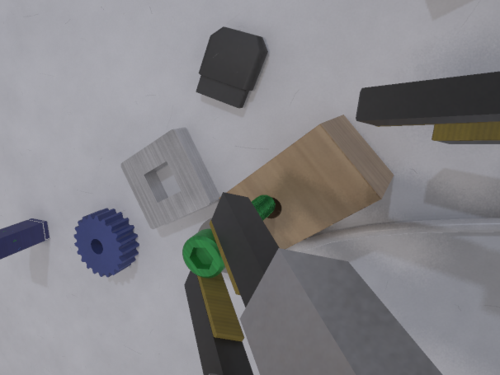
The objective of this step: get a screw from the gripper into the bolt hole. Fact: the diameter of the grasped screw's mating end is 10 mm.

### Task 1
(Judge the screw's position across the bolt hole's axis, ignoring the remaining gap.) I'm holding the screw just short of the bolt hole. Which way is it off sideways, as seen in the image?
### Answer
Left.

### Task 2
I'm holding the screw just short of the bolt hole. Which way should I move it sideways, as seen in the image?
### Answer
Right.

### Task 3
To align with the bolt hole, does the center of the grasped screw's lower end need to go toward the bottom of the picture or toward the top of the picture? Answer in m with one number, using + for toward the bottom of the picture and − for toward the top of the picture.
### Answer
0.0013

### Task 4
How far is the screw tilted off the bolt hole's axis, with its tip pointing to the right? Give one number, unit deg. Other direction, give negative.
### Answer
-2.0

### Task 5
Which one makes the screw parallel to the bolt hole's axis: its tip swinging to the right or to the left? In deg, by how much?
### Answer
2.0° right

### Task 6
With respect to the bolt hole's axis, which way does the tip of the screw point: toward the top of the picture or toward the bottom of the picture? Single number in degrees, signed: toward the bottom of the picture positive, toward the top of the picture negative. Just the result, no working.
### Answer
-0.6
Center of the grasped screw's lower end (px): (264, 204)
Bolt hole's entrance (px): (270, 207)
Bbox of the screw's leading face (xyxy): [254, 194, 275, 213]
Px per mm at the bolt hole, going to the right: 2.2
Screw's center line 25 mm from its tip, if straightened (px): (244, 219)
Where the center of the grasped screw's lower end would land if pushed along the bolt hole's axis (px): (265, 204)
